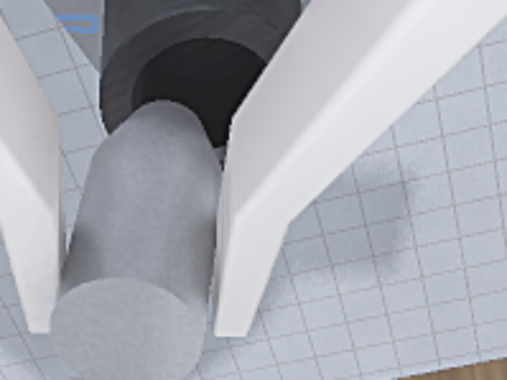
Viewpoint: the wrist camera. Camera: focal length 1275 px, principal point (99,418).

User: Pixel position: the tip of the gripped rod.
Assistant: (165,133)
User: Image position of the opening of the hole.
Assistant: (204,102)
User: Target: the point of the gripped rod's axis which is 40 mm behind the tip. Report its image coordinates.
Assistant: (128,323)
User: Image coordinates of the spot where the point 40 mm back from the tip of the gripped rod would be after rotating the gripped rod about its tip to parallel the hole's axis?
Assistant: (165,330)
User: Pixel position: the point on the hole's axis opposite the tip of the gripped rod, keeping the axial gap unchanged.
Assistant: (205,133)
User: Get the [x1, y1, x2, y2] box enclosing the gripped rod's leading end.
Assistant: [127, 100, 203, 165]
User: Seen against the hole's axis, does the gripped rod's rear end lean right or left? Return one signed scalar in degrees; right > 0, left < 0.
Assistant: -6.5
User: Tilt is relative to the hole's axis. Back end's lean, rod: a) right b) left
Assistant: b
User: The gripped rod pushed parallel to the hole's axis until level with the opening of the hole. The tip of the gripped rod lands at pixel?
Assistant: (165,102)
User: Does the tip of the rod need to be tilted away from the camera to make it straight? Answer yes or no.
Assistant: no
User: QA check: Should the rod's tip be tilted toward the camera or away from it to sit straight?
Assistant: The tip should be tilted 1.7° toward the camera.
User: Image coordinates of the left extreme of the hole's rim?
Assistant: (140,104)
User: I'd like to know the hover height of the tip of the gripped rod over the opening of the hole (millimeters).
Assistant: 7.6 mm
